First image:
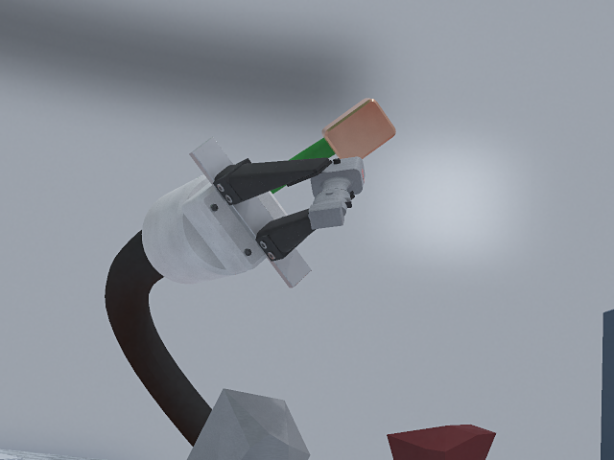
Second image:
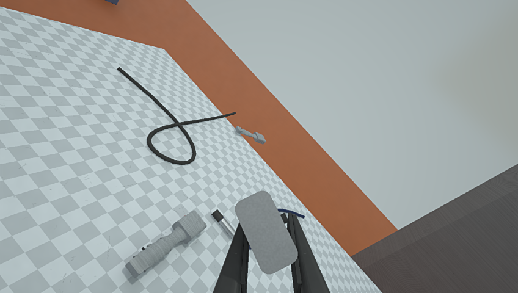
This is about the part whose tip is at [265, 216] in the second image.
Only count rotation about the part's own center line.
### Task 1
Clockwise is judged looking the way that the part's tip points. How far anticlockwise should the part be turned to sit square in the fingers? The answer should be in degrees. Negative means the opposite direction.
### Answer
-26
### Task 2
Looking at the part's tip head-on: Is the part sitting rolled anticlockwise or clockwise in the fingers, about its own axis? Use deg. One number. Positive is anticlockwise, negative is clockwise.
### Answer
-26
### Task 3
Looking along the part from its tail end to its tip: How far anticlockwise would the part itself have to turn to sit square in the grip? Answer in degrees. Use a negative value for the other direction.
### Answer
-26
